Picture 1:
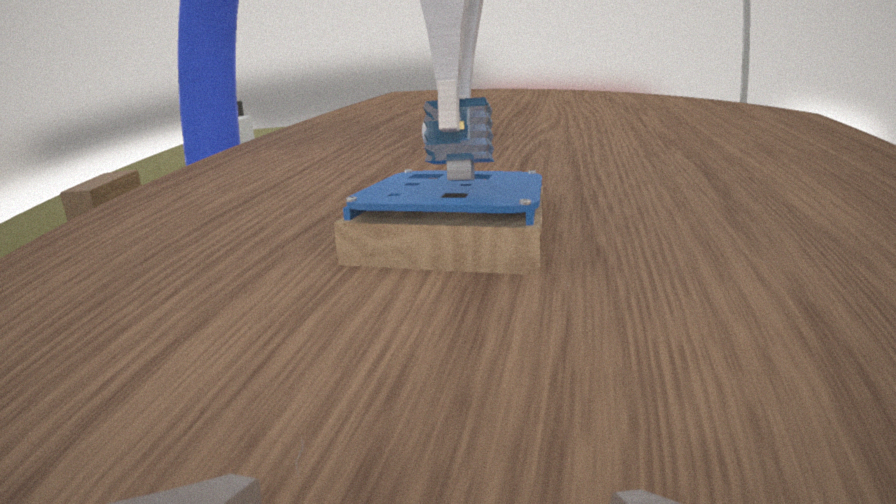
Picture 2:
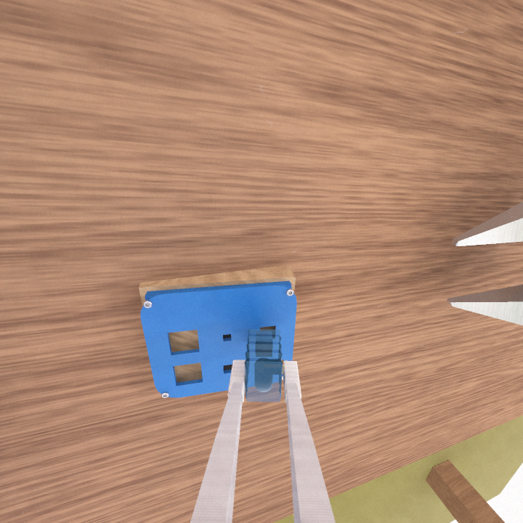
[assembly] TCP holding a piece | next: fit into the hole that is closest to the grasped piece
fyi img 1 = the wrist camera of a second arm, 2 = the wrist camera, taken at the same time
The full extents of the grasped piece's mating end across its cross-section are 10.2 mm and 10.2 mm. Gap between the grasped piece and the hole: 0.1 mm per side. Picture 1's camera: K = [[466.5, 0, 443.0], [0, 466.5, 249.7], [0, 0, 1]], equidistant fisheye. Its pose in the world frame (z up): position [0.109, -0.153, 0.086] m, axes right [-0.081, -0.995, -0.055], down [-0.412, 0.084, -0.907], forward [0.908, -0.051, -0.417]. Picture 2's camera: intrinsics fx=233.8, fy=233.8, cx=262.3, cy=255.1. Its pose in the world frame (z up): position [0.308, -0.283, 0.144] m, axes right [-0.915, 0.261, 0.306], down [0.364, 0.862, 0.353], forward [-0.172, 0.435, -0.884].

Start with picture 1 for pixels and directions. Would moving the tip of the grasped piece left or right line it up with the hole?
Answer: Left

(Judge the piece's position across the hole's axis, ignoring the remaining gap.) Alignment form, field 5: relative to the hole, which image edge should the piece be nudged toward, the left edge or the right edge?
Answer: Left edge

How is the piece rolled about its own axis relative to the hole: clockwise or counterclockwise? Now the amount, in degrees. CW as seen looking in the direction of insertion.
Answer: 1 degree counterclockwise

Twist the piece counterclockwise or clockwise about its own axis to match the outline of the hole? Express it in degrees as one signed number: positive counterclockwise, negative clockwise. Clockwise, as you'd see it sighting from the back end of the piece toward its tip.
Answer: -1

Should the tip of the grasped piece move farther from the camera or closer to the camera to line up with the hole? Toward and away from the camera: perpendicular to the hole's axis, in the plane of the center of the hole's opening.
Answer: Closer

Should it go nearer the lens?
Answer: Yes

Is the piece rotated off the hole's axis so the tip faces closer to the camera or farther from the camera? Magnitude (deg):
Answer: 12 degrees closer

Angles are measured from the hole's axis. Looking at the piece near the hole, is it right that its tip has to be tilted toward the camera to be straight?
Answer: No

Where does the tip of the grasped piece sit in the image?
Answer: (461, 180)

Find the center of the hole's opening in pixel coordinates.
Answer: (454, 195)

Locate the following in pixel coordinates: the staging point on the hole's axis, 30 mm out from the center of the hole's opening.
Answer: (453, 124)

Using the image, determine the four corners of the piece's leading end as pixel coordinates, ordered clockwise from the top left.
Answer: (447, 180), (470, 179), (474, 180), (452, 181)

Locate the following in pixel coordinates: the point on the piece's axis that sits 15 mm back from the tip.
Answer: (460, 145)

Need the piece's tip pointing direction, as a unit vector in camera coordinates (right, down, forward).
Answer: [0.03, 0.99, 0.10]

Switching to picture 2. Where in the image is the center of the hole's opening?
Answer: (267, 333)

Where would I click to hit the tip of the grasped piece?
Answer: (264, 337)

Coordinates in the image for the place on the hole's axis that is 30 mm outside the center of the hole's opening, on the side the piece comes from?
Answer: (278, 369)

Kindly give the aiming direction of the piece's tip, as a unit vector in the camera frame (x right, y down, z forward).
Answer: [0.02, -0.41, 0.91]

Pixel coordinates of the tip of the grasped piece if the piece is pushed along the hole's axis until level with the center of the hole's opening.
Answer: (262, 331)

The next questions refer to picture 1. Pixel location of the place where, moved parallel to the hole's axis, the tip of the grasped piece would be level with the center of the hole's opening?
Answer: (461, 193)

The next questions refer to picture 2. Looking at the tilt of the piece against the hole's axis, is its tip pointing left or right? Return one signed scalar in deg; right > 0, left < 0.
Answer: 12

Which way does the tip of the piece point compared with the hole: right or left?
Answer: Right
